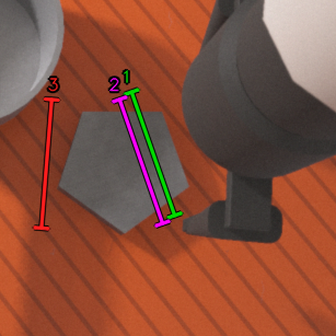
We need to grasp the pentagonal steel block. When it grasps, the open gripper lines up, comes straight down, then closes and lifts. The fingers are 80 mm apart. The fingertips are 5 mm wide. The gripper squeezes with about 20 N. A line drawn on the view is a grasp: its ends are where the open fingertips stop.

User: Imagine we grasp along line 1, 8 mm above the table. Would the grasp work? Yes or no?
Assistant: Yes
